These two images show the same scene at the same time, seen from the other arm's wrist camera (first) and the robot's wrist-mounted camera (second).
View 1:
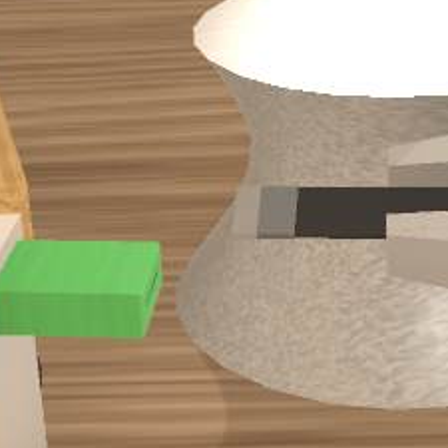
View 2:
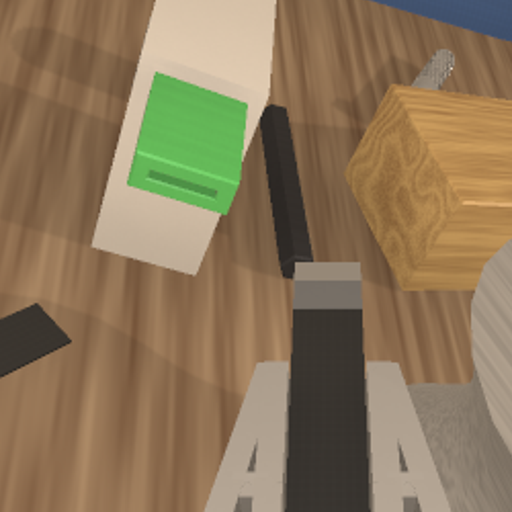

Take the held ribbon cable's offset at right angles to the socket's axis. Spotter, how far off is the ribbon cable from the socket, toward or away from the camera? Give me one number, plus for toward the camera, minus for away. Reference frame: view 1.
-21.0 mm

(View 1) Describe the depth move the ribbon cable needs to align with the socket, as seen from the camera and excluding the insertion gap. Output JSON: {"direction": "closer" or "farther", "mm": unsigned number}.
{"direction": "closer", "mm": 21.0}

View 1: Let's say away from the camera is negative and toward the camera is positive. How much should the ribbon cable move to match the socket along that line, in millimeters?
+21.0 mm

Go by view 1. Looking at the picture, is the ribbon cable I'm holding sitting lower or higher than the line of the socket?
higher

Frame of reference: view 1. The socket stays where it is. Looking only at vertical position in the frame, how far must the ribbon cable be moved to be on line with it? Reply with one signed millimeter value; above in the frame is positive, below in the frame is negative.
-12.0 mm

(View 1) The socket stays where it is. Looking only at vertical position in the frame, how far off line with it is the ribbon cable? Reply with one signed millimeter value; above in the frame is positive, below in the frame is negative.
+12.0 mm
